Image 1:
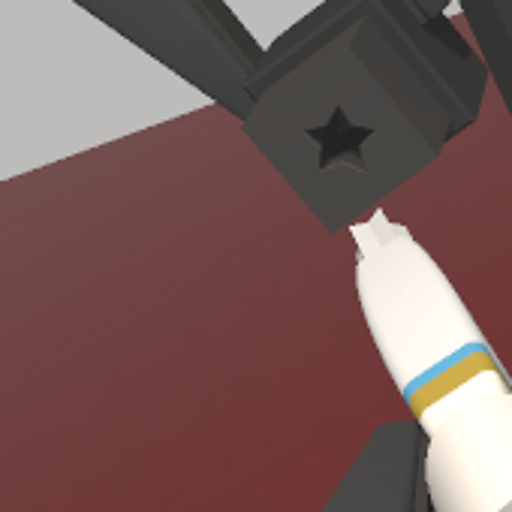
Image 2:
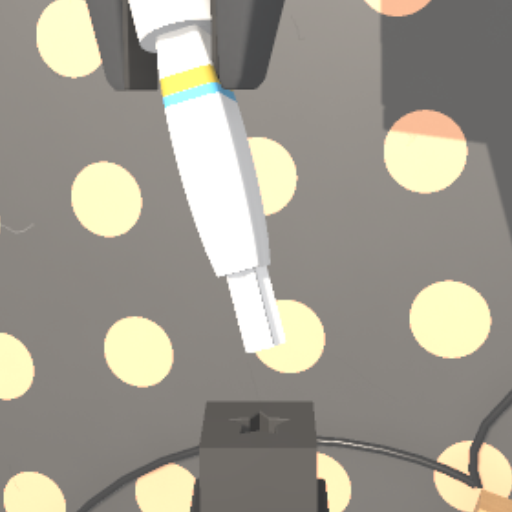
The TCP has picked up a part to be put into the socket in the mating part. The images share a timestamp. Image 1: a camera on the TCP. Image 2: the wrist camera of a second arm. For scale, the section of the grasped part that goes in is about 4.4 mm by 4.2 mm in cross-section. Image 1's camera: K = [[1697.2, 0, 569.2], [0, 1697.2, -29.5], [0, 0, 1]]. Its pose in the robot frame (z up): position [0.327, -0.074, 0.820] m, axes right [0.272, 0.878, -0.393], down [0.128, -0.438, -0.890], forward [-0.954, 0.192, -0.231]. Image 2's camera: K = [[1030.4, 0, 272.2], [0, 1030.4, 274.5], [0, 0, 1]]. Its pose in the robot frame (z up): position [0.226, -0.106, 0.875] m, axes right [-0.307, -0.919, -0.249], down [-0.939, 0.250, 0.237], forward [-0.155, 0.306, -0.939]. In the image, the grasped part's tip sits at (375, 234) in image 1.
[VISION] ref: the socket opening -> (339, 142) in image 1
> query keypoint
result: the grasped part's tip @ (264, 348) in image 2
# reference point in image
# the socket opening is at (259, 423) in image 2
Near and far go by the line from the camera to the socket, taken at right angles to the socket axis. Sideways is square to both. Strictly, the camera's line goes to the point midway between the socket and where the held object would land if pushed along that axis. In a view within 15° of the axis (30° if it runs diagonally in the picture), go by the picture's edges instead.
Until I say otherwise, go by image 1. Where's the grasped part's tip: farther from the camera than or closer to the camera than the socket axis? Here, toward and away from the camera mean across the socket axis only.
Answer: farther
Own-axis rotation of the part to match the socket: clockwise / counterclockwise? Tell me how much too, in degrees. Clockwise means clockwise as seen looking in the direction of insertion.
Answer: counterclockwise, 10°
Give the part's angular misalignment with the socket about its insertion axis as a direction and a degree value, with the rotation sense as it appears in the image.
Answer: clockwise 10 deg
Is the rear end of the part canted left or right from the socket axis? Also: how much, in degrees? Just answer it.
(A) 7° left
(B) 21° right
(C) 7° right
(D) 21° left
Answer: B
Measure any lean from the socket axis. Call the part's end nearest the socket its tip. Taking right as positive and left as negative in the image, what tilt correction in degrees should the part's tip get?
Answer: 21°
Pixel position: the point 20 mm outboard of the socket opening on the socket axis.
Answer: (290, 244)
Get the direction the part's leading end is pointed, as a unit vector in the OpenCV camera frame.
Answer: [-0.34, -0.29, 0.90]
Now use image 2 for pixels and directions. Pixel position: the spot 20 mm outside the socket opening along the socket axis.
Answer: (258, 223)
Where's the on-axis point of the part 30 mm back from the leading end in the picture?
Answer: (191, 66)
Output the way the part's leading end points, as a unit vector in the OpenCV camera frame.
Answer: [0.25, 0.97, -0.02]
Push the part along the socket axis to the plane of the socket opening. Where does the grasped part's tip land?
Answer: (264, 398)
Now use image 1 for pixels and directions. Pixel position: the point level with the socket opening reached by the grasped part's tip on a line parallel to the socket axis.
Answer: (385, 206)
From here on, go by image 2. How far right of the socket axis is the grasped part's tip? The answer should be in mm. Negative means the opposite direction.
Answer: +1
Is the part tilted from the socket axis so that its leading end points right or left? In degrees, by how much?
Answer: right, 14°
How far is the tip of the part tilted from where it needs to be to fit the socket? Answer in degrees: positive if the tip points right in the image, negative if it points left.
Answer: +14°
